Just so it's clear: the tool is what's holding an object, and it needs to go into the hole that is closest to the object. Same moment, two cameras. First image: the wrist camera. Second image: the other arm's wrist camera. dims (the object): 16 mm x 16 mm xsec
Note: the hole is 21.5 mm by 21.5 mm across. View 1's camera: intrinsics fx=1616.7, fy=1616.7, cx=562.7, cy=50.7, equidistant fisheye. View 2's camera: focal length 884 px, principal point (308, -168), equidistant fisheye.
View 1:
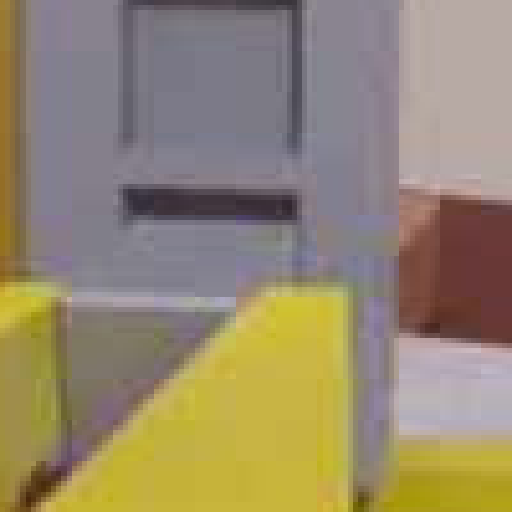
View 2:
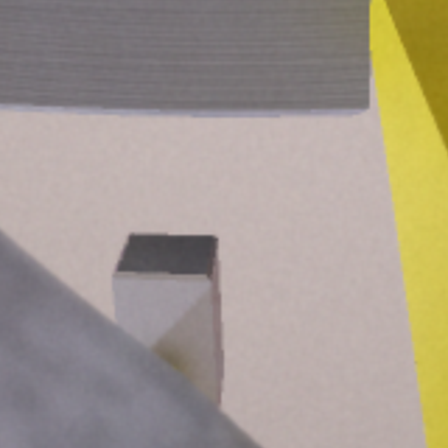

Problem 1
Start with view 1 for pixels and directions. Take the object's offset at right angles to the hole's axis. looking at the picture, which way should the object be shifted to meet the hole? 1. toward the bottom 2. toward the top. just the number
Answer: 1
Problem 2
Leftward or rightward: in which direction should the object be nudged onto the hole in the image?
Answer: Leftward
